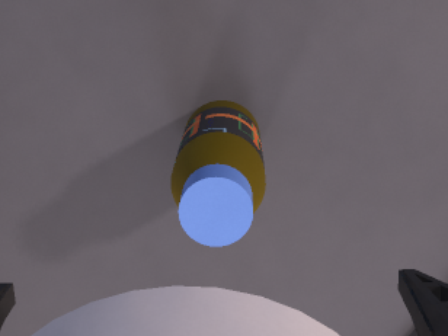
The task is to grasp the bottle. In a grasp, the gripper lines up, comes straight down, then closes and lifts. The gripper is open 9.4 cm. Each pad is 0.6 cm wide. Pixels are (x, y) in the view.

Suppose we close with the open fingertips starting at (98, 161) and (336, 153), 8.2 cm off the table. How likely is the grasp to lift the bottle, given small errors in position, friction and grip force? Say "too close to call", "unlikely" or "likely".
unlikely
